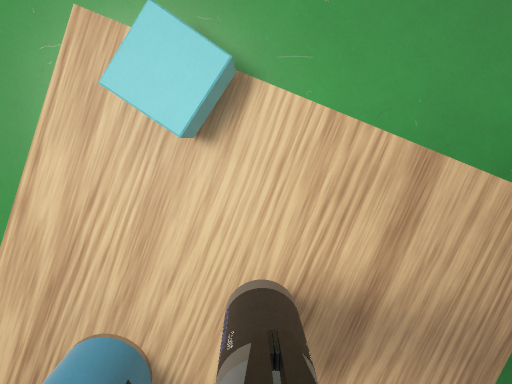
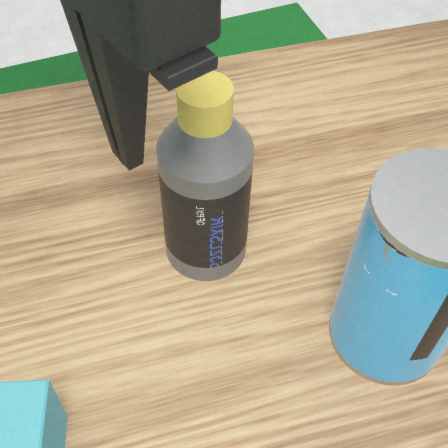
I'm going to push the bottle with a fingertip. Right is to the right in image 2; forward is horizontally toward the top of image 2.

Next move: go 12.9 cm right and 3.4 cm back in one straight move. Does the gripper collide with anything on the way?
Yes
